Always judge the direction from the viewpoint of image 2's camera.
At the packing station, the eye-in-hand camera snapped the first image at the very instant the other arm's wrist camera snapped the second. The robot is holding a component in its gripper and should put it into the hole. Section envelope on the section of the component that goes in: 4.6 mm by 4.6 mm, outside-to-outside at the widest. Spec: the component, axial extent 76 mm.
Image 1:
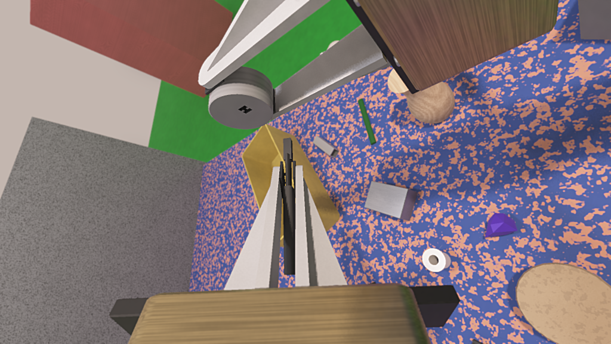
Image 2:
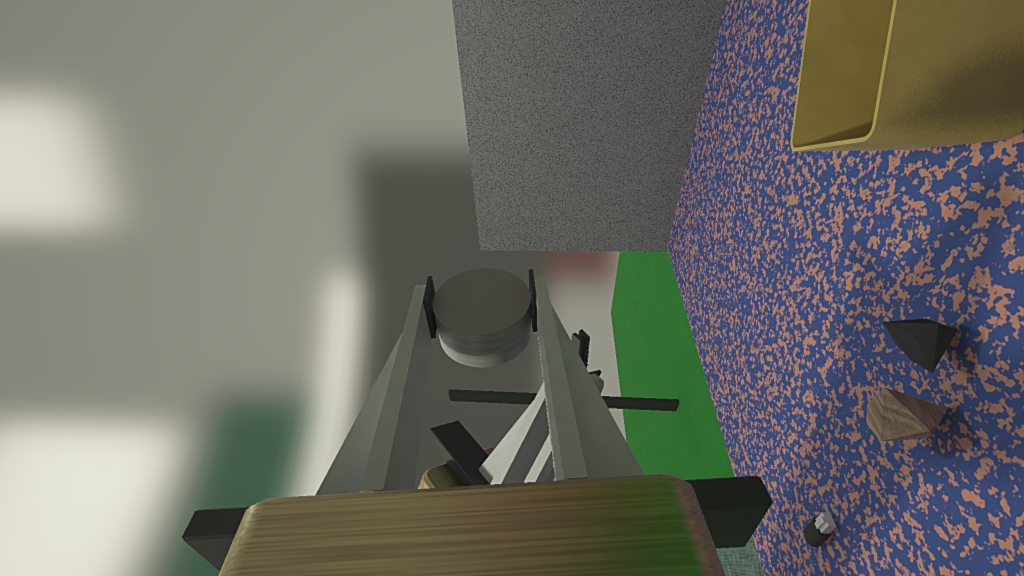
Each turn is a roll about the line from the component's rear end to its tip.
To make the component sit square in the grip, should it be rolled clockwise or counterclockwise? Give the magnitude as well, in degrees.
Counterclockwise, 9 degrees
